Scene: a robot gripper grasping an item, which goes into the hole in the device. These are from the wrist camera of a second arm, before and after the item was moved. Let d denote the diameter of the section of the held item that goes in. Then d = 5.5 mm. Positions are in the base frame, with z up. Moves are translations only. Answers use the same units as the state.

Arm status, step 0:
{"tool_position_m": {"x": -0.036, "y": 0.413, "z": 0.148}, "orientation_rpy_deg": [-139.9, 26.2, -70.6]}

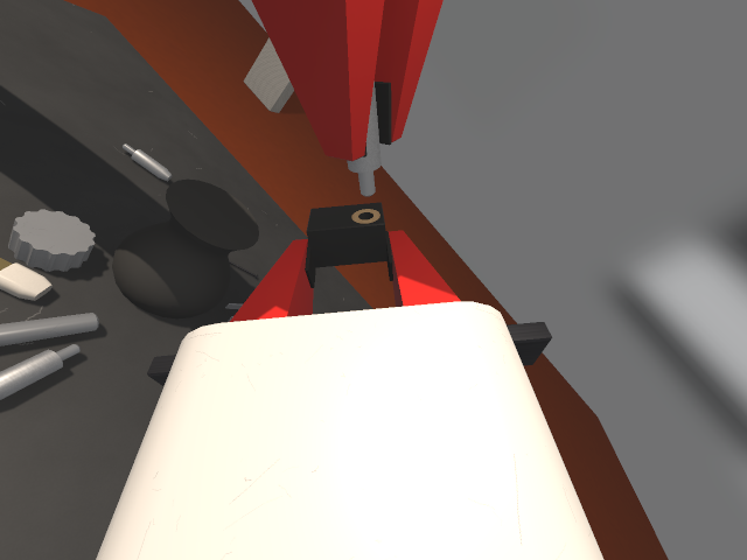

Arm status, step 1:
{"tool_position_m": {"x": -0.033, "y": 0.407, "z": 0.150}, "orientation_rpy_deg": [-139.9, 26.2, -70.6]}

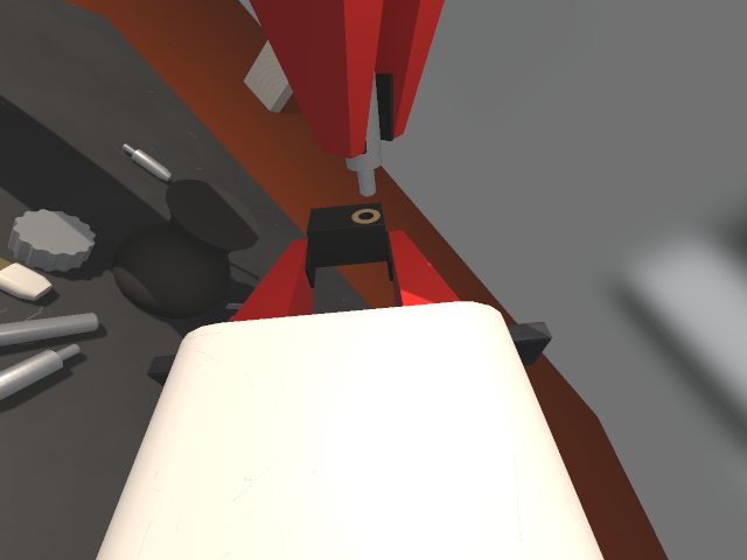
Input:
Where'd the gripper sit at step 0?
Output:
{"x": -0.036, "y": 0.413, "z": 0.148}
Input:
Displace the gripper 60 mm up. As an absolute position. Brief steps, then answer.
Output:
Now at {"x": -0.033, "y": 0.407, "z": 0.150}
Move by {"x": 0.000, "y": 0.000, "z": 0.060}
x: -0.033 + 0.000 = -0.033
y: 0.407 + 0.000 = 0.407
z: 0.150 + 0.060 = 0.210
Answer: {"x": -0.033, "y": 0.407, "z": 0.210}
